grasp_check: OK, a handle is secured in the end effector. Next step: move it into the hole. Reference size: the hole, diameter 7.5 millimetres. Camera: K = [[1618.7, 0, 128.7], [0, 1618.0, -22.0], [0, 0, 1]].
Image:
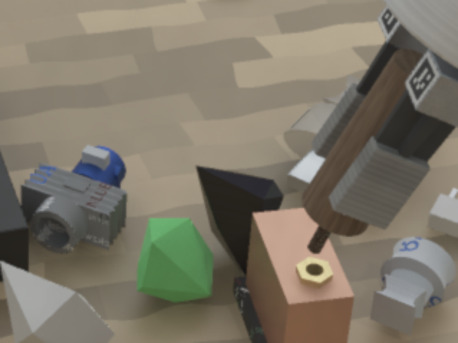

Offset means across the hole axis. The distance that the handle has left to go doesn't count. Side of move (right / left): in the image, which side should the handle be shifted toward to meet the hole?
Right

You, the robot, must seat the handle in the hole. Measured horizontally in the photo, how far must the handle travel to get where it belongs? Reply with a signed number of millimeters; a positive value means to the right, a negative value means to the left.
+1 mm

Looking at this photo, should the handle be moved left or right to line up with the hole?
It should be moved right.

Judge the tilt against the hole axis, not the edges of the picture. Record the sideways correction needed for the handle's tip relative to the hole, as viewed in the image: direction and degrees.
Right, 16°

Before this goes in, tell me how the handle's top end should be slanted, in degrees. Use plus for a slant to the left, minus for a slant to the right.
+16°

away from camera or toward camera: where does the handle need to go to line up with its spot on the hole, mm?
away from camera, 3 mm

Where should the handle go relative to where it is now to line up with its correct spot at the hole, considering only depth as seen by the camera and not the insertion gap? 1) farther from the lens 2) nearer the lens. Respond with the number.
1
